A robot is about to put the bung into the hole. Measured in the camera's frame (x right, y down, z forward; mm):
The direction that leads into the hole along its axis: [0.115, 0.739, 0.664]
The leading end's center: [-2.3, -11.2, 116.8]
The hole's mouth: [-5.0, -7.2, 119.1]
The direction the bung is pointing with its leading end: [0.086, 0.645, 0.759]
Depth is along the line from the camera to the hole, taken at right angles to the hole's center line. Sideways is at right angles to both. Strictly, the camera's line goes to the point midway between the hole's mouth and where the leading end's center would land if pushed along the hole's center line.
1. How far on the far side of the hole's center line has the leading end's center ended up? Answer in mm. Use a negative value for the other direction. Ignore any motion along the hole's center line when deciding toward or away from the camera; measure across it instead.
1
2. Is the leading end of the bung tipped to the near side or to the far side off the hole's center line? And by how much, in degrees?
8° to the far side
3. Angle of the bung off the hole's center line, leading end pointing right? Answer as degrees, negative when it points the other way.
-1
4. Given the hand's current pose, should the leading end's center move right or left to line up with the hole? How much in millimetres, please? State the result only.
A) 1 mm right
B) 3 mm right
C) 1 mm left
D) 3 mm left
D
